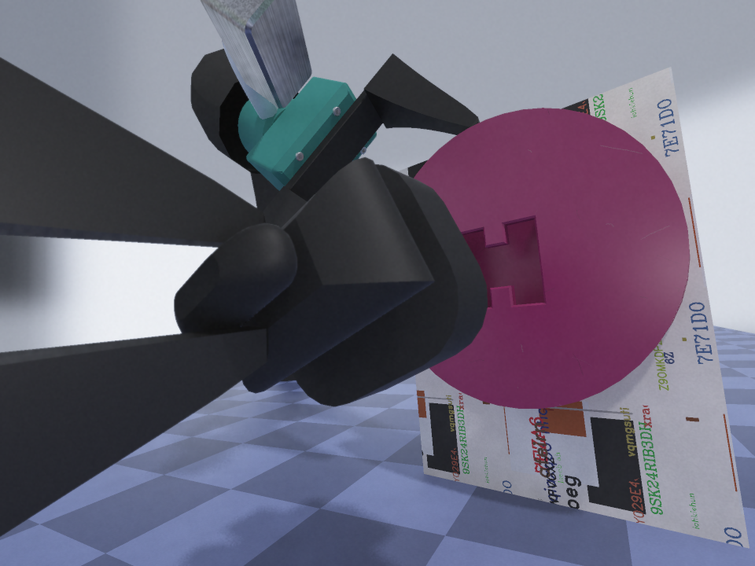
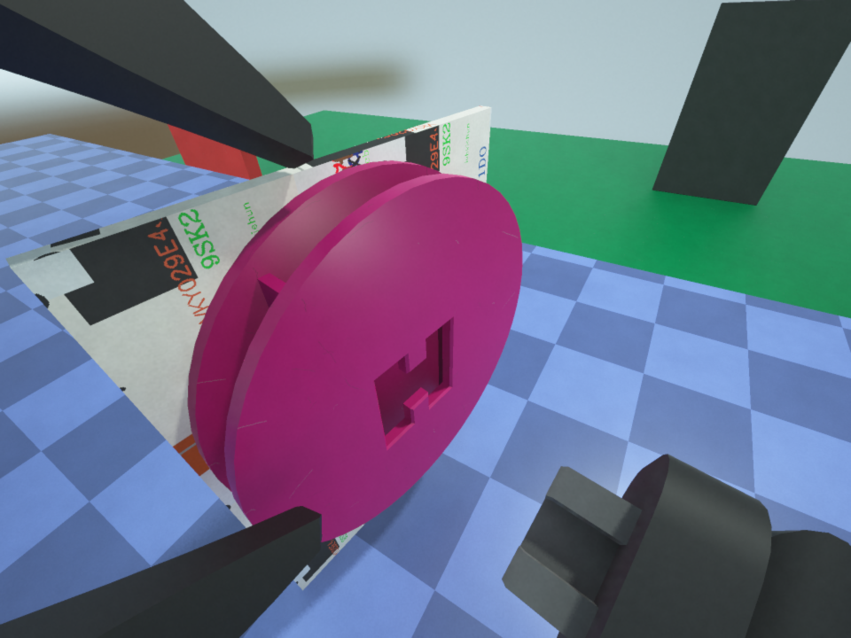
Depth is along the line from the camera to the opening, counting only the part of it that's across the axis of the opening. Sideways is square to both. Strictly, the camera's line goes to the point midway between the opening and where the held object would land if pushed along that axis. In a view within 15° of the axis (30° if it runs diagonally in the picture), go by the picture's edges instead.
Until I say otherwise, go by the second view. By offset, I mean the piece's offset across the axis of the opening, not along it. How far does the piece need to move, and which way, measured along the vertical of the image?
13.3 mm toward the top
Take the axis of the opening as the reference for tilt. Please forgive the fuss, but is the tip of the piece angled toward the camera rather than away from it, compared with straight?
Yes
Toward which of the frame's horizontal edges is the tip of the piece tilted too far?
Toward the bottom edge
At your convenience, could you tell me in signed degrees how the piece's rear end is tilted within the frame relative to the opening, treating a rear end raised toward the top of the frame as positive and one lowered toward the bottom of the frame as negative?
+2°
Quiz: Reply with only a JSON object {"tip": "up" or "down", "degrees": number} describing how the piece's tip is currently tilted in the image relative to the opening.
{"tip": "down", "degrees": 2}
